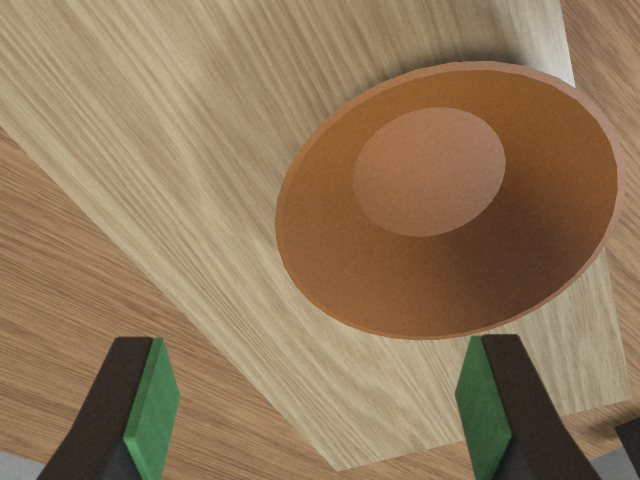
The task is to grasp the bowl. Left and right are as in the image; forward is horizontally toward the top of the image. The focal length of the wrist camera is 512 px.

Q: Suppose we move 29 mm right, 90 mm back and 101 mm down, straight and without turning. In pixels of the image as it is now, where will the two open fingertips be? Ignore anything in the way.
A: [304, 311] and [444, 310]

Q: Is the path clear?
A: Yes.
